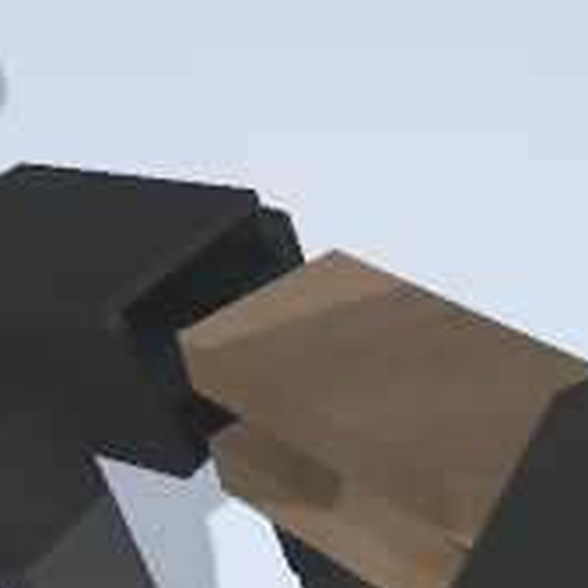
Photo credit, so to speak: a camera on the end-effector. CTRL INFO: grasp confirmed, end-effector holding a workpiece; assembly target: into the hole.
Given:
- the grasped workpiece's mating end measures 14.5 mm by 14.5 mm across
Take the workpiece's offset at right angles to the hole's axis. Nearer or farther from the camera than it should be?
nearer
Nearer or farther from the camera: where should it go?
farther
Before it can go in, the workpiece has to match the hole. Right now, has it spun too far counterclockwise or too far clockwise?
clockwise
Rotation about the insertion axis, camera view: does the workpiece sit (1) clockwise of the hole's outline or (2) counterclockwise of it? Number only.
1
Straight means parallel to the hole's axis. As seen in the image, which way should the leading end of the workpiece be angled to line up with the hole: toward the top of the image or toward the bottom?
bottom
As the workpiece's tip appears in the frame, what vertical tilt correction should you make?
Tip tilted down
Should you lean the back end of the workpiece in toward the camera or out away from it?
away
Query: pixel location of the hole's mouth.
[224, 333]
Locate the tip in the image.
[272, 365]
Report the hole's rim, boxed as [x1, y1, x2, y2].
[120, 220, 315, 446]
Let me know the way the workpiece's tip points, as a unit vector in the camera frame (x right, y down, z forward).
[-0.76, -0.28, 0.59]
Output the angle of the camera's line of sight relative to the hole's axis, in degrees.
41°
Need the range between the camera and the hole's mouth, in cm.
13.6 cm
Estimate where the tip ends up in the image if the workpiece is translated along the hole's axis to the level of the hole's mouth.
[202, 351]
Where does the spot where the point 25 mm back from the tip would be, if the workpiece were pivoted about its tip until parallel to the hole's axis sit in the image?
[520, 415]
